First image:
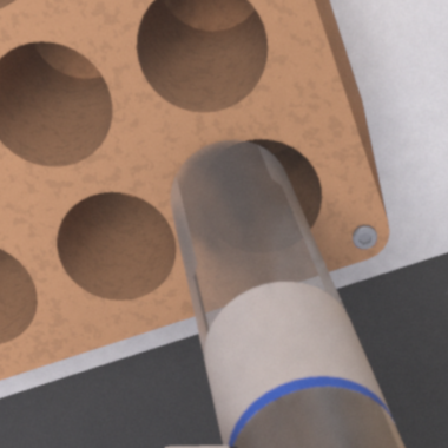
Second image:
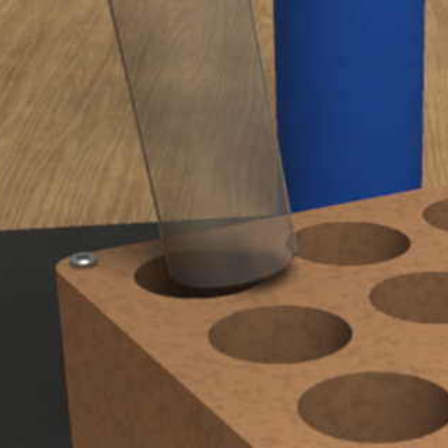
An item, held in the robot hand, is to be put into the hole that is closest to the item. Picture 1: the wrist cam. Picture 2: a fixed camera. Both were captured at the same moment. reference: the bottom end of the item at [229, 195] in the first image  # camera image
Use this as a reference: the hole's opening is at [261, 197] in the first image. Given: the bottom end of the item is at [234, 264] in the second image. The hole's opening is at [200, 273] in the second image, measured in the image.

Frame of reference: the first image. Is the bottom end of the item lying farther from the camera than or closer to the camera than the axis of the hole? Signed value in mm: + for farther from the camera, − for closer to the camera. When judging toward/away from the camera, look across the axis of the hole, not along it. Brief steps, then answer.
The first image: tip at [229, 195], hole at [261, 197]
The second image: tip at [234, 264], hole at [200, 273]
Let g be the gap along the axis, d the offset away from the first image's camera, and s the offset to the right in the first image
s ≈ -6.4 mm
In the first image it looks -0.4 mm out along the axis: 0.4 g + 0.92 d + 0.03 s = -0.4
In the second image it looks 1.4 mm out along the axis: 0.93 g + 0.37 d - 0.02 s = 1.4
Solving: g = 1.8 mm, d = -1.0 mm
So: -1.0
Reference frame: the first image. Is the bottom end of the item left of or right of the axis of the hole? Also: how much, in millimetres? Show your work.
Tip at [229, 195], hole at [261, 197]
Gap along the axis ≈ 1.8 mm
Pushed straight in, it lands at [230, 192]
Its miss has a component of 31.2 px left
Scale that way ≈ 4.9 px/mm
Offset = 31.2 / 4.9 = 6.4 mm
So: left, 6.4 mm
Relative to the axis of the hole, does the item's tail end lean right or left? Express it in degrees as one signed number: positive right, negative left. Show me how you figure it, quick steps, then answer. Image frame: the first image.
Tip at [229, 195]
50 mm back along its center line: [268, 316]
If it were straight, that would be at [224, 316]
The difference has a component of 44.6 px right
At about 5.93 px/mm, that's 44.6 / 5.93 = 7.5 mm
Its tail end leans asin(7.5 / 50) = 9° that way, so its tip points left
So: 9
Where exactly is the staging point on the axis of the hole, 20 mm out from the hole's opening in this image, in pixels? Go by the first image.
[261, 240]
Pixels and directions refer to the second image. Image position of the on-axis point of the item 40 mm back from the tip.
[191, 57]
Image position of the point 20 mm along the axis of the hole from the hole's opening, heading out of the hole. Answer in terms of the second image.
[195, 172]
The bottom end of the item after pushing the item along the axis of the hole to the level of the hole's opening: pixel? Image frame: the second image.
[234, 273]
